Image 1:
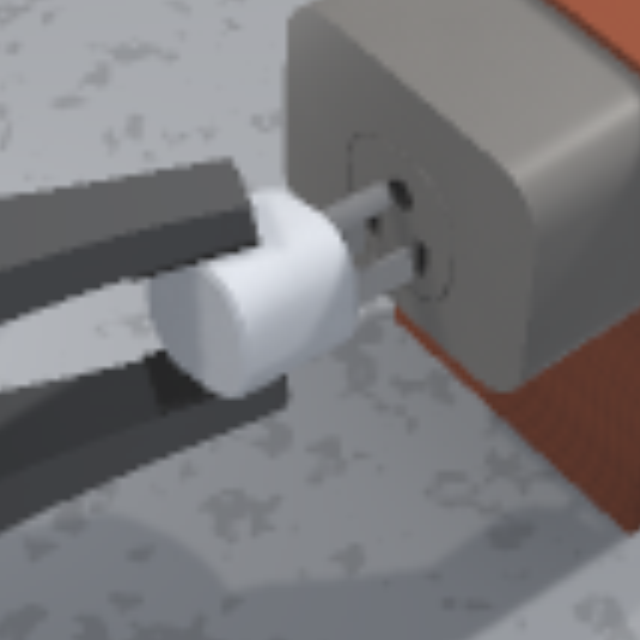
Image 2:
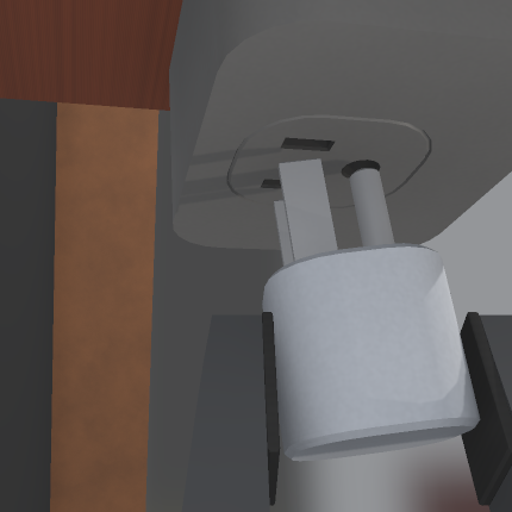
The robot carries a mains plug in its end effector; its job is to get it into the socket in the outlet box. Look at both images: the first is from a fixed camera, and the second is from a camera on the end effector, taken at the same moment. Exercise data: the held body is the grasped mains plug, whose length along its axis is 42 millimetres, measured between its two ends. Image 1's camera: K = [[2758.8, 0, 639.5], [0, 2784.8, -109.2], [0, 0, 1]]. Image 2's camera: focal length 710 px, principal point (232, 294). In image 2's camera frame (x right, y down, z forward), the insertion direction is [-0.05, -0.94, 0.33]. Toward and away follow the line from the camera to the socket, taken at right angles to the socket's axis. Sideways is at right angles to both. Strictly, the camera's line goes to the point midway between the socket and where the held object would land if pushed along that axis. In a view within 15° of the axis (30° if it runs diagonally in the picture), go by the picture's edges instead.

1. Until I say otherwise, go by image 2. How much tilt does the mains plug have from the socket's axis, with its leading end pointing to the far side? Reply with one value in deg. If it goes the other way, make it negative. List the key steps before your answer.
If it were straight, the mains plug would be seen about 62° from end-on
It's seen about 64° from end-on
Its back end leans 64 - 62 = 2° to the far side, so its leading end points to the near side
So: -2
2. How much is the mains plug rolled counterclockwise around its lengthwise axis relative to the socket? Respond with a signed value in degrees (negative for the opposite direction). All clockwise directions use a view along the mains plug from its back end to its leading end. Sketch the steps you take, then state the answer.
Across its leading end, its midline runs from (276, 183) to (378, 171)
Matched to the socket, that would run from (277, 178) to (375, 177)
So it's rolled about 12° counterclockwise
So: 12
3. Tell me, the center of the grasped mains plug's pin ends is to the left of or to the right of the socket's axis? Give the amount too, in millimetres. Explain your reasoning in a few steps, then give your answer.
Leading end at (327, 177), socket at (326, 167)
Gap along the axis ≈ 2.3 mm
Pushed straight in, it lands at (325, 164)
Its miss has a component of 0.1 px left
Scale that way ≈ 6.32 px/mm
Offset = 0.1 / 6.32 = 0.0 mm
So: 0.0 mm
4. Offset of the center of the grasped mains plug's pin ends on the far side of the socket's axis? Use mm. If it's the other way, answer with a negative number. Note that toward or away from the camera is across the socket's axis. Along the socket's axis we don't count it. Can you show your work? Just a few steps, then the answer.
Image 2: leading end at (327, 177), socket at (326, 167)
Image 1: leading end at (386, 222), socket at (399, 218)
Let g be the gap along the axis, d the offset away from image 2's camera, and s the offset to the right in image 2
s ≈ 0.0 mm
In image 2 it looks 1.6 mm out along the axis: 0.88 g + 0.48 d = 1.6
In image 1 it looks 2.4 mm out along the axis: 0.88 g - 0.4 d - 0.26 s = 2.4
Solving: g = 2.3 mm, d = -0.9 mm
So: -0.9
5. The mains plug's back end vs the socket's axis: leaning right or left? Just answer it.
right
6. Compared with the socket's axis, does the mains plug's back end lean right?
yes
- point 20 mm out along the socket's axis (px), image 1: (310, 270)
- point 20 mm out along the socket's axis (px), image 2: (338, 284)
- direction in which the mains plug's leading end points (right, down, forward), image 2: [-0.13, -0.94, 0.32]
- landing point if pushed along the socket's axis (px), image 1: (396, 216)
